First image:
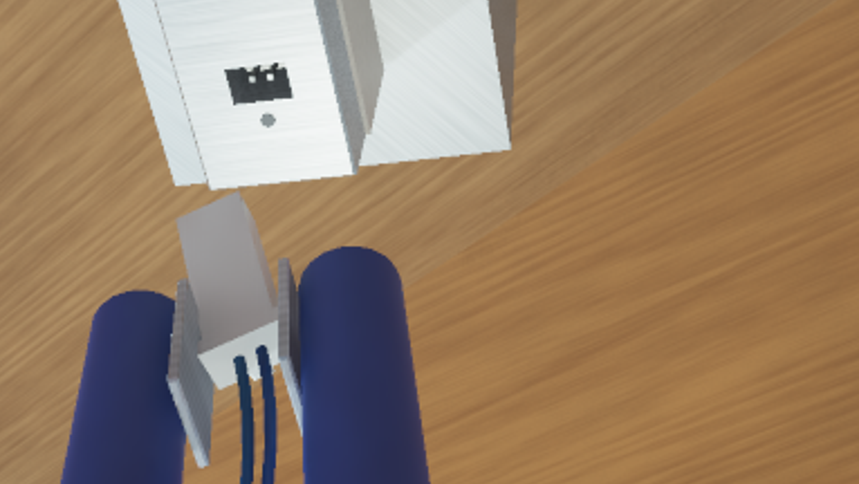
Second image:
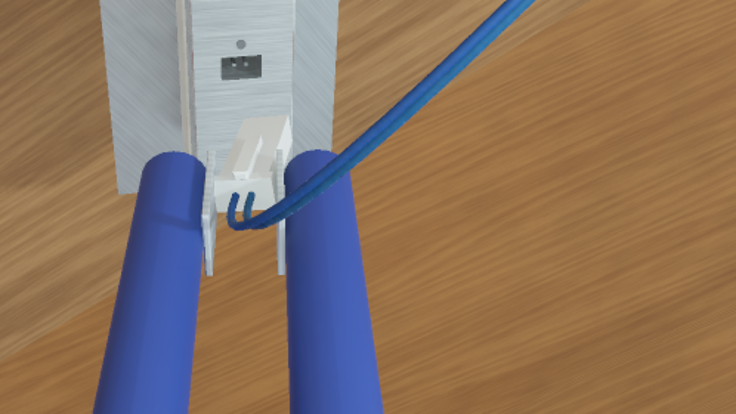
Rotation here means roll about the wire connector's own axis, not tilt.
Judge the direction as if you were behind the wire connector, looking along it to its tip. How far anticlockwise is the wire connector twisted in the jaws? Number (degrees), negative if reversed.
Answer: 8
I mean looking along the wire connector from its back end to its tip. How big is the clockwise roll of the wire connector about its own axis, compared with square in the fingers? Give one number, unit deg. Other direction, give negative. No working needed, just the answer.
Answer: -8
